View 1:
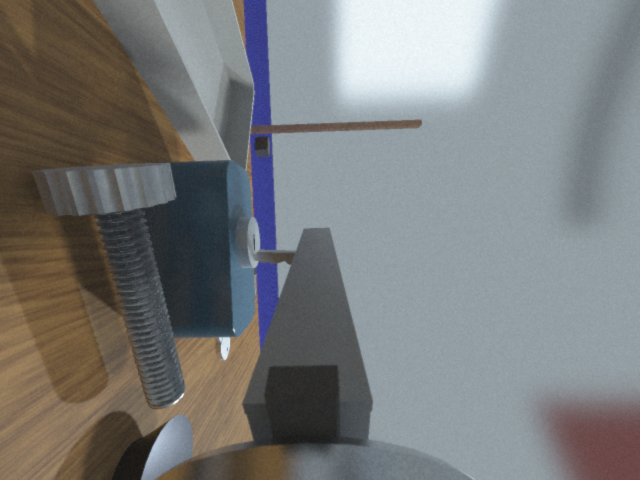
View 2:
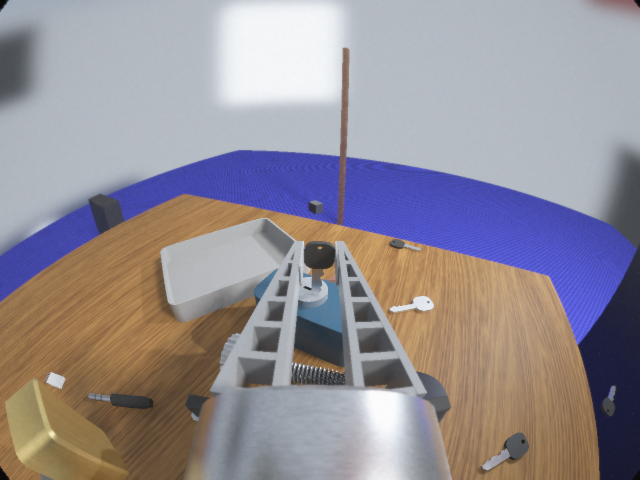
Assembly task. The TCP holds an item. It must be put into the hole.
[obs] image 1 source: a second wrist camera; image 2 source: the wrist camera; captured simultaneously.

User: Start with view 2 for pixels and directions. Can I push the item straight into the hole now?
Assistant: Not yet. Tilt the item's back end 2 deg left, pivoting on its tip. Roll it 28 deg clockwise, as seen from its back end. Shift the item 6.0 mm left and 6.6 mm to the far side. Then push it straight in.
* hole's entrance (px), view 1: (254, 242)
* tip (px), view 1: (254, 257)
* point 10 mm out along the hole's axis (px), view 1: (271, 241)
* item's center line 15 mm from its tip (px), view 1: (280, 257)
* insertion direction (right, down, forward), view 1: [-1.00, 0.03, 0.02]
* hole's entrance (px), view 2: (309, 288)
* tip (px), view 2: (317, 294)
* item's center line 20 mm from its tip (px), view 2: (318, 273)
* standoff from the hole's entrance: 0.2 mm
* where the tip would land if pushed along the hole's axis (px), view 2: (316, 294)
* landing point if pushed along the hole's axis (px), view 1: (253, 257)
